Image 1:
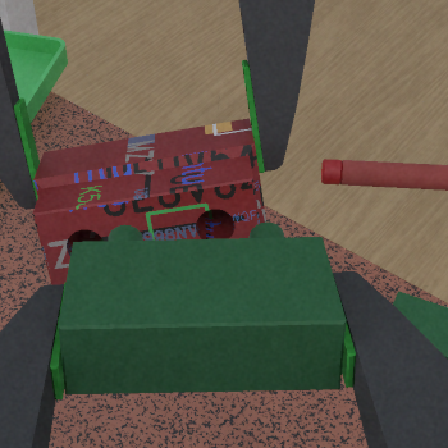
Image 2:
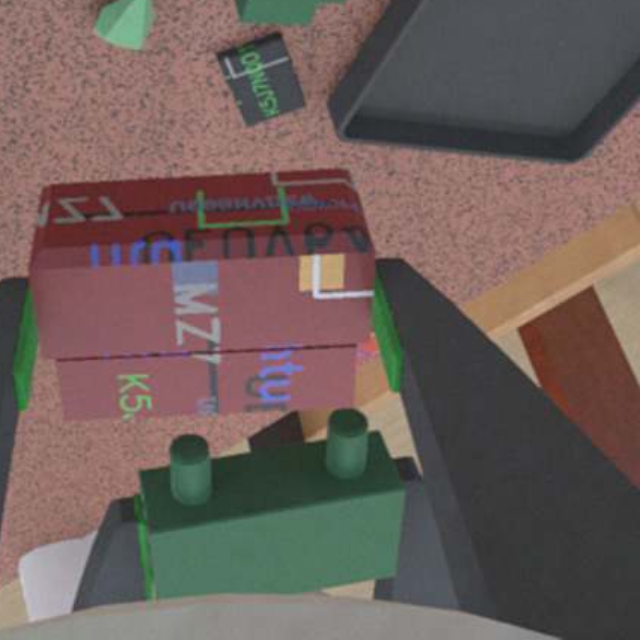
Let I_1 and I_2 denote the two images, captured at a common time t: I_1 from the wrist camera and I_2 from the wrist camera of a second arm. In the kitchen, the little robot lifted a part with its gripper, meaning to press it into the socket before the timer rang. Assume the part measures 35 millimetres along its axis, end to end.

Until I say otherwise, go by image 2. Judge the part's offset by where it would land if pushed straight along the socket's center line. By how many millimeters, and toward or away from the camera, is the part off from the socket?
2.7 mm toward the camera.
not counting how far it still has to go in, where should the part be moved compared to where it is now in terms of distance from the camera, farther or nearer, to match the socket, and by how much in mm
farther, 2.7 mm
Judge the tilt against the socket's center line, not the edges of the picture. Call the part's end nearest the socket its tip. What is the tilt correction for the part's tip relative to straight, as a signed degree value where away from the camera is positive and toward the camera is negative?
+4.1°
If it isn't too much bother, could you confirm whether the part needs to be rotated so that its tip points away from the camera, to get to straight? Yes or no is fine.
Yes
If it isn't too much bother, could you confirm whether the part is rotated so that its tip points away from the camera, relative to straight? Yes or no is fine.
No
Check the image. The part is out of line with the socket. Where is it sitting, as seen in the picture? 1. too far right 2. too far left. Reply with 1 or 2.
1
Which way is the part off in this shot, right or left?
It's off to the right.
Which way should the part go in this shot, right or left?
It should go left.
